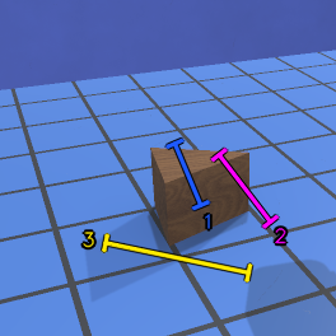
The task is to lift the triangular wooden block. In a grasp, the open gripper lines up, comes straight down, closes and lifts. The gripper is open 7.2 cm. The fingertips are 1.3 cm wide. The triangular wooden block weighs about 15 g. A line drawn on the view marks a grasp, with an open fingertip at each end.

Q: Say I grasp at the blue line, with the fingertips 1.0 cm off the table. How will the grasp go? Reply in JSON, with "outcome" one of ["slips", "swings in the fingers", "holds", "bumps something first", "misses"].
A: {"outcome": "bumps something first"}
